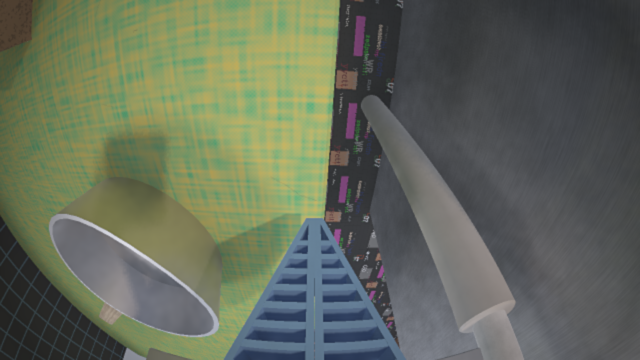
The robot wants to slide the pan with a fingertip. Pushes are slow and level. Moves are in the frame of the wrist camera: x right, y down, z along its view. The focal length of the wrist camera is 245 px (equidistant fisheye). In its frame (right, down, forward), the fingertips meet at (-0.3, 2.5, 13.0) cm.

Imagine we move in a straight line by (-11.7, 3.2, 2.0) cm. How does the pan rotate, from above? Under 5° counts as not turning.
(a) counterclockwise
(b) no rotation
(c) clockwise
b

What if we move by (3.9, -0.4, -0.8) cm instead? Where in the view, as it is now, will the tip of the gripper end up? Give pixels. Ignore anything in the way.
(390, 221)
